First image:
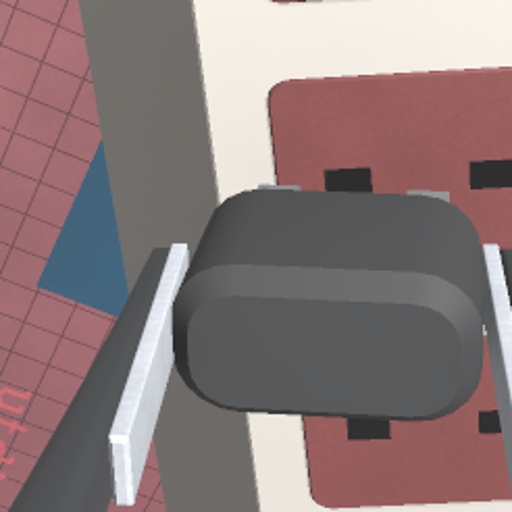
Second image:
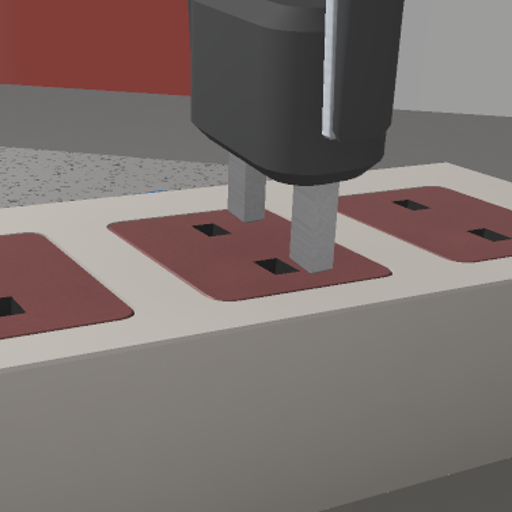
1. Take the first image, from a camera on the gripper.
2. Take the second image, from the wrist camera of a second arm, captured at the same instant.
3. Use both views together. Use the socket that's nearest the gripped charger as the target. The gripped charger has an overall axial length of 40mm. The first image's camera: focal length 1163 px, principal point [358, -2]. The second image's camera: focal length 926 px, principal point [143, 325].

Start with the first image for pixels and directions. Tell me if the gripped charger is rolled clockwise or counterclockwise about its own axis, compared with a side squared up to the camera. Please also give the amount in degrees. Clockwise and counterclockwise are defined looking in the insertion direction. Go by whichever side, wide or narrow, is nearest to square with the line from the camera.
Counterclockwise, 10 degrees
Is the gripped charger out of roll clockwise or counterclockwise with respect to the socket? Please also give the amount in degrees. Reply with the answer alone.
Clockwise, 4 degrees
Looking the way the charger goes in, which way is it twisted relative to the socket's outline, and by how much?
Clockwise, 4°
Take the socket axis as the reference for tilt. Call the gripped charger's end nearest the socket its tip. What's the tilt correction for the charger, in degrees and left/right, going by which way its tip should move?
4° left
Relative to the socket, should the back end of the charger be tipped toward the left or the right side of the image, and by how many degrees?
Toward the right side, 4 degrees
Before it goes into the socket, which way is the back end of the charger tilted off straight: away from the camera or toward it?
The back end is tilted 5° toward the camera.
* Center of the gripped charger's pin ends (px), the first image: [353, 198]
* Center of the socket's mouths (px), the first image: [420, 178]
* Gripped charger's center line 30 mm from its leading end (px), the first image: [332, 309]
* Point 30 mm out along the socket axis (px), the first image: [430, 300]
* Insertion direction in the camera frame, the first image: [0.01, -0.37, 0.93]
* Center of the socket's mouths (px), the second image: [242, 247]
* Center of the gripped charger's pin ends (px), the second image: [276, 239]
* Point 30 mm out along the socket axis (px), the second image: [253, 73]
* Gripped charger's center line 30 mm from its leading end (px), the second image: [285, 56]
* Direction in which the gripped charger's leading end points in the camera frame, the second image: [0.03, 0.87, 0.49]
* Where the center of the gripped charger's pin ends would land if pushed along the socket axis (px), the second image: [274, 264]
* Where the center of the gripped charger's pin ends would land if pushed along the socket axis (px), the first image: [354, 183]
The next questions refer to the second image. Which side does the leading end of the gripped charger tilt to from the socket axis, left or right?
Right
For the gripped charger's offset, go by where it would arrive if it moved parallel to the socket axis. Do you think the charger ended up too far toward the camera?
Yes
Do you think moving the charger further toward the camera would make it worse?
Yes
